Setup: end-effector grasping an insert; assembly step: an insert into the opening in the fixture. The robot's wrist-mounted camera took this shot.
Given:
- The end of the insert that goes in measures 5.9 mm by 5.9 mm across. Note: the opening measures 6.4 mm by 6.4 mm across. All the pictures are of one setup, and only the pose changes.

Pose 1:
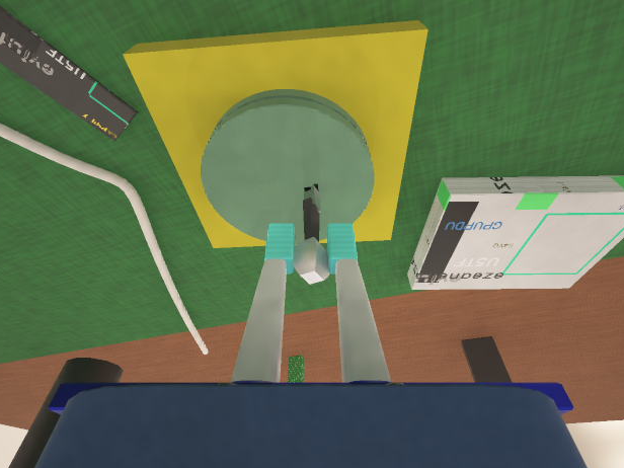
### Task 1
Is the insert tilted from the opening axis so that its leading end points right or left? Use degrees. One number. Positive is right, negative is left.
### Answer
0

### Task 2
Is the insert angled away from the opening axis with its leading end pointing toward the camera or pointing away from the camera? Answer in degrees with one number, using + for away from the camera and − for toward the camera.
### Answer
-4

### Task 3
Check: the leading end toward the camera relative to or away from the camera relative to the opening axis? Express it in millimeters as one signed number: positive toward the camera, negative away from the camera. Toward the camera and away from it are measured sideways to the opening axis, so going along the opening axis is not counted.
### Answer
0.0
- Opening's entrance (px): (311, 189)

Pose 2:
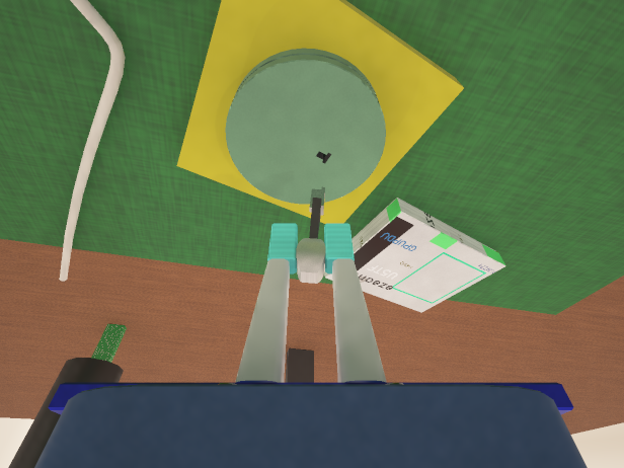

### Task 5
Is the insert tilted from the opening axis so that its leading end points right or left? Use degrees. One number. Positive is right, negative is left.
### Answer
+5

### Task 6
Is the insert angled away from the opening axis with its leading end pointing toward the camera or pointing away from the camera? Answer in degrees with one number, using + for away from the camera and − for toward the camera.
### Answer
-3

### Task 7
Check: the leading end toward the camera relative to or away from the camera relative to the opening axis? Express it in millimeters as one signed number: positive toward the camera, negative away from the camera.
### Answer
-1.8
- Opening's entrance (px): (322, 156)

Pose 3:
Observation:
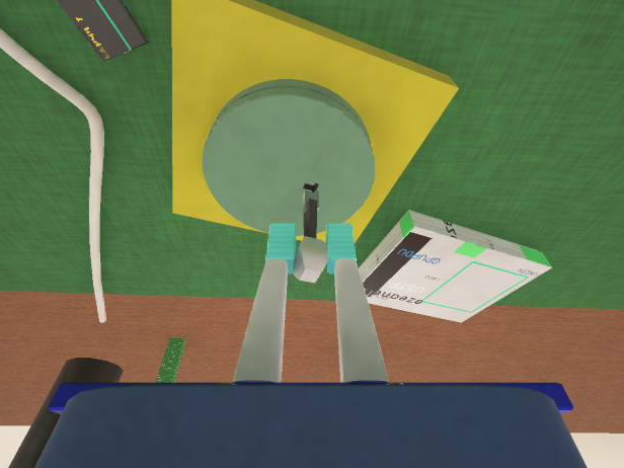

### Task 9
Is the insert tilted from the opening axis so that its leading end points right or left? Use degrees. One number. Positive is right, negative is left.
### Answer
0

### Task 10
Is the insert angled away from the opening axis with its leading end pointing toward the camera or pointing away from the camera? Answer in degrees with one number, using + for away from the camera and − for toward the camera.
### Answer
0

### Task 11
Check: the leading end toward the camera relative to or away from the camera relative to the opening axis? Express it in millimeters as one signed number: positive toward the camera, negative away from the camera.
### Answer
+0.2
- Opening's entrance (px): (310, 187)

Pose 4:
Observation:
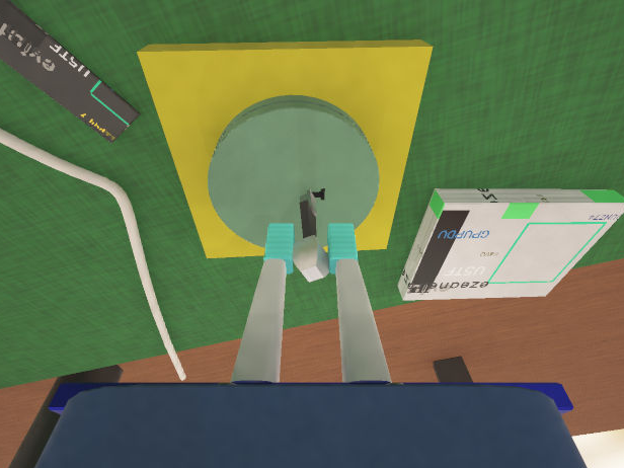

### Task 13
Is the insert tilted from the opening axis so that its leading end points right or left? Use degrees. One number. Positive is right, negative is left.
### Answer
+1

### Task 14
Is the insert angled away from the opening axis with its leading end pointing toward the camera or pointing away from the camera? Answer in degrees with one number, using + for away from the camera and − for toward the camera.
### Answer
-2

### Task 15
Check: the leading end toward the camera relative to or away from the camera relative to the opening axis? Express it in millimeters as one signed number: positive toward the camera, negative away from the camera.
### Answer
+0.7
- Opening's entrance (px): (317, 194)

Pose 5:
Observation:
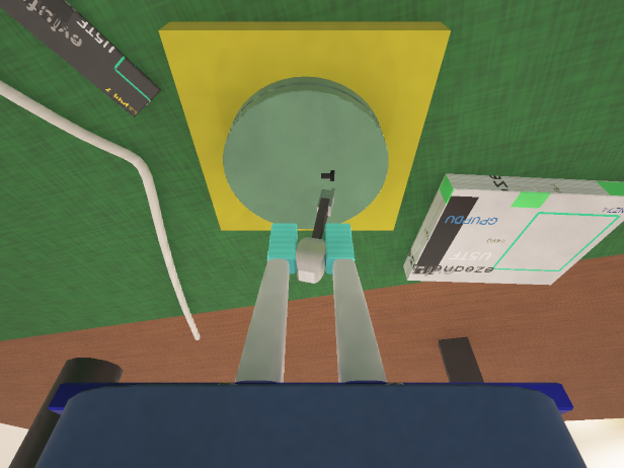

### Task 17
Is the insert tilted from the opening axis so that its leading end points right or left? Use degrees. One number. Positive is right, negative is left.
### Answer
+13

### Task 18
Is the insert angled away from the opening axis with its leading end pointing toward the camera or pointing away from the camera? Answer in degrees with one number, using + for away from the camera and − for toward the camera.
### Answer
-3

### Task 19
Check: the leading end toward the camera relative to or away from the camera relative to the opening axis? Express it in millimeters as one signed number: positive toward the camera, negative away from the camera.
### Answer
0.0
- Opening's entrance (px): (327, 175)

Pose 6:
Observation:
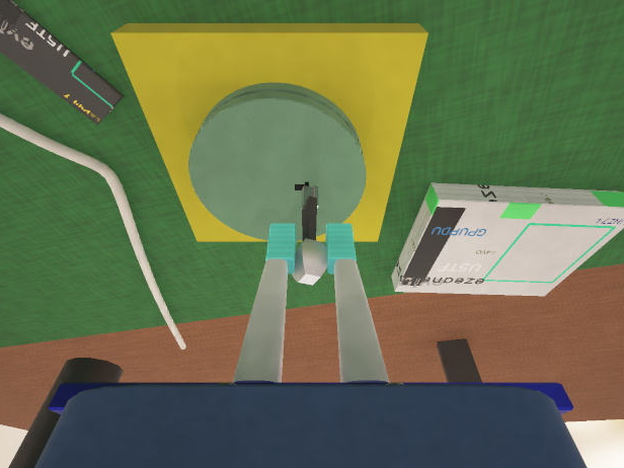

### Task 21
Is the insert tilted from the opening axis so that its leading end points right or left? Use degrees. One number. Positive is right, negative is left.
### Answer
0

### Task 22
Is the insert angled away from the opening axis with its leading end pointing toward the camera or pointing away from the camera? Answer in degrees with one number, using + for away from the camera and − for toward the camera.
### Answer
-7

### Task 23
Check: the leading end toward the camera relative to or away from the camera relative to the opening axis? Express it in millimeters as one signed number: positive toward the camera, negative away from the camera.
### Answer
-0.2
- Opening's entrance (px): (302, 187)

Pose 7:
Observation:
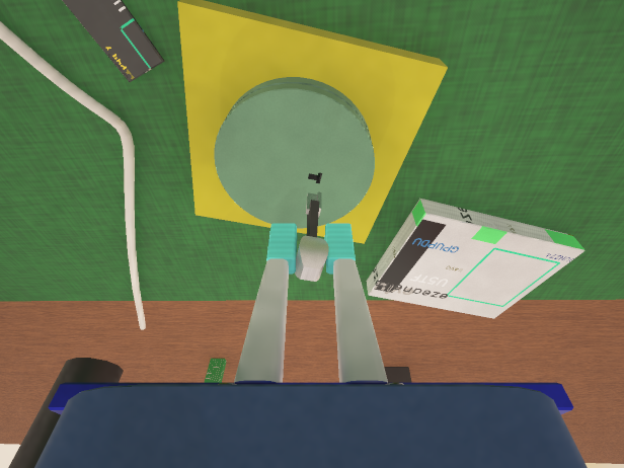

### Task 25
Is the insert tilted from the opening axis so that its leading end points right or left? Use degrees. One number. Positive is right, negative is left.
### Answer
0

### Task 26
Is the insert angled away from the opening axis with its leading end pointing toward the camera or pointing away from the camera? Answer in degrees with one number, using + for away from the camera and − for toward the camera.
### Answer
0

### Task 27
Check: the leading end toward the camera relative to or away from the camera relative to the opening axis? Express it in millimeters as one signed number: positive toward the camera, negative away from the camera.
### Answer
0.0
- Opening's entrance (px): (314, 177)

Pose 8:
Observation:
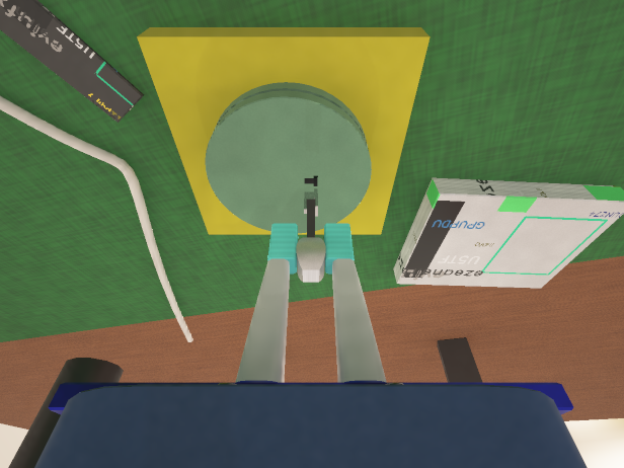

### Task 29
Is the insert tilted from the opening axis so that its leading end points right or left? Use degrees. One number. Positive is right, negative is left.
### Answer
0

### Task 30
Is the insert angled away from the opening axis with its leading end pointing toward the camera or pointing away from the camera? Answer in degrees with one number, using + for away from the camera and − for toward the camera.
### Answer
0

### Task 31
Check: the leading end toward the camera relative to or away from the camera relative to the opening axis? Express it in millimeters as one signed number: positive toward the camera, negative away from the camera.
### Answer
0.0
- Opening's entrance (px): (310, 181)
